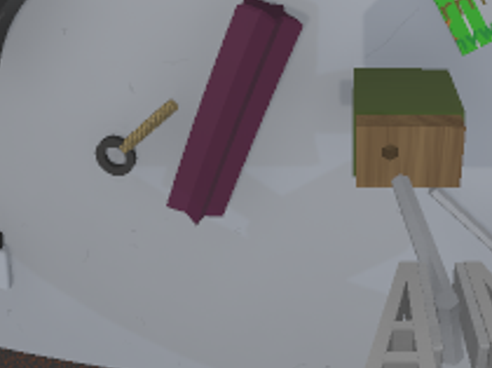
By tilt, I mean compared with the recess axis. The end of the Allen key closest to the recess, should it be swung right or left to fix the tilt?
It should be swung right.
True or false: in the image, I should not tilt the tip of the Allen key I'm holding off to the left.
True
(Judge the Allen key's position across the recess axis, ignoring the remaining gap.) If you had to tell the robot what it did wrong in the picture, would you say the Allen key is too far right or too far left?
I'd say it's too far right.
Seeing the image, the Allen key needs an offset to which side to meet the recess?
The left
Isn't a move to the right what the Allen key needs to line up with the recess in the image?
No
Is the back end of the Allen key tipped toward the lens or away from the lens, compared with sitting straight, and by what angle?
Away from the lens, 4°
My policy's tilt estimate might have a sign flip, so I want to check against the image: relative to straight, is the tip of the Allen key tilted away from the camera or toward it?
The tip is tilted toward the camera.
